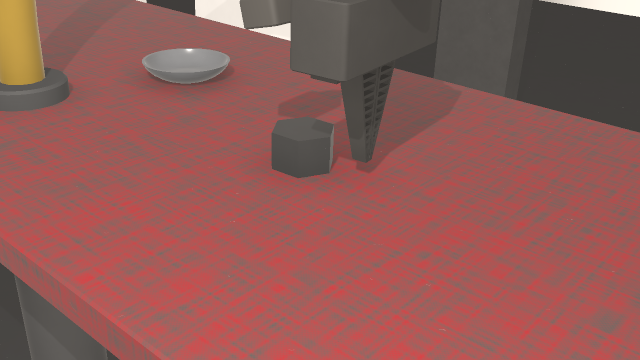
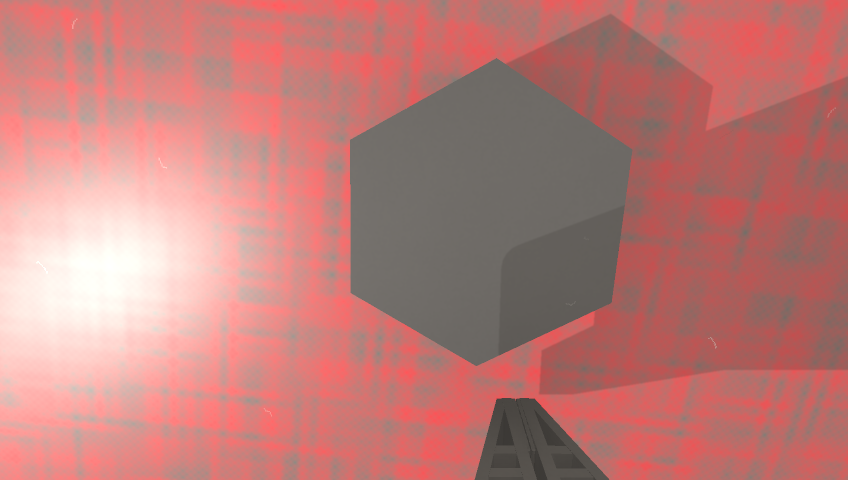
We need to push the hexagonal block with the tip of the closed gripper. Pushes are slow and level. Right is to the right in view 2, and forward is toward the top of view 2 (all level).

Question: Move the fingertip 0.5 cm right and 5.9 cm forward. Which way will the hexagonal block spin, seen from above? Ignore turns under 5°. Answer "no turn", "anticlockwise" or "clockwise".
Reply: anticlockwise

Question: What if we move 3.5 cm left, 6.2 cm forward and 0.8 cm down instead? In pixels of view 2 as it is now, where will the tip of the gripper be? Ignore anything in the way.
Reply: (366, 160)

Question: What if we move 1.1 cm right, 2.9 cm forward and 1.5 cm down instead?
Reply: (554, 287)

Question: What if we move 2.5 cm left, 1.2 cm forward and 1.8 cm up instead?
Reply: (407, 425)
